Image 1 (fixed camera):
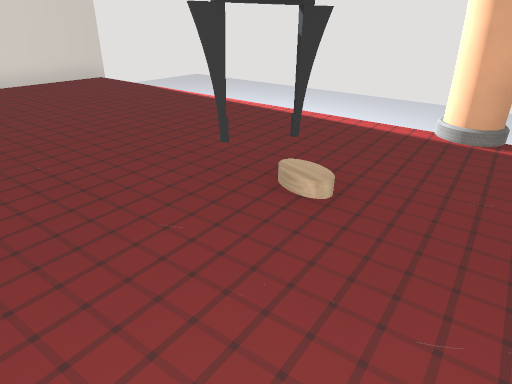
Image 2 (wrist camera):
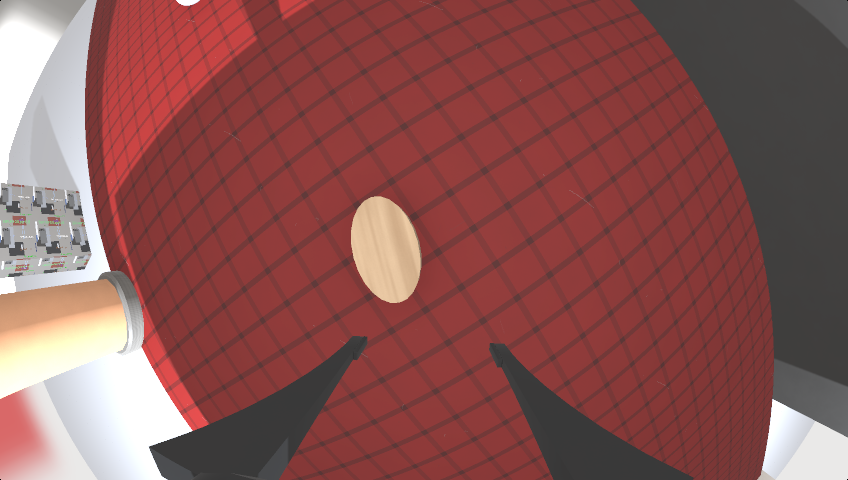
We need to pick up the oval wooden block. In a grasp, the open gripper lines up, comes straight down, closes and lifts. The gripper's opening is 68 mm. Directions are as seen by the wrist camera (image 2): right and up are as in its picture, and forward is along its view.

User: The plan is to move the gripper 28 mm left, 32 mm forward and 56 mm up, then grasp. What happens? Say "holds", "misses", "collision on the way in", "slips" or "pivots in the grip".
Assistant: holds
